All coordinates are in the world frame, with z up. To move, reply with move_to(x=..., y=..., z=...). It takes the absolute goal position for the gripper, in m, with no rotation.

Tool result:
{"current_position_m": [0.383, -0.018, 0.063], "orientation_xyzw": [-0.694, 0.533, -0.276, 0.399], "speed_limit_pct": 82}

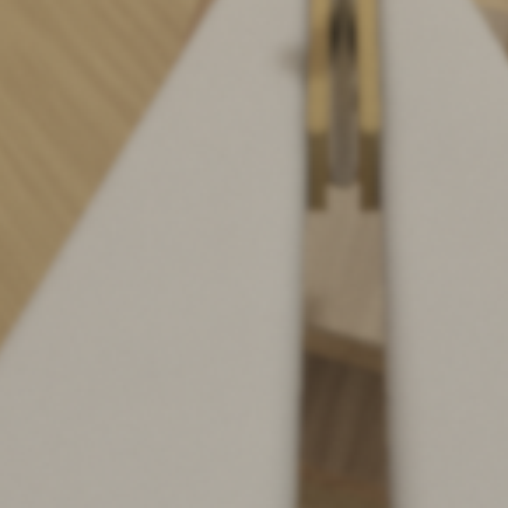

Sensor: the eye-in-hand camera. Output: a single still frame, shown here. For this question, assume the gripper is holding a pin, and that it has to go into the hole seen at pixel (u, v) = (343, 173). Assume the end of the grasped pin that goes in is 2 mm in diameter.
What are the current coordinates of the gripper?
[0.383, -0.018, 0.063]
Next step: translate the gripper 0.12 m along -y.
move_to(x=0.383, y=-0.138, z=0.063)
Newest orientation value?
[-0.694, 0.533, -0.276, 0.399]
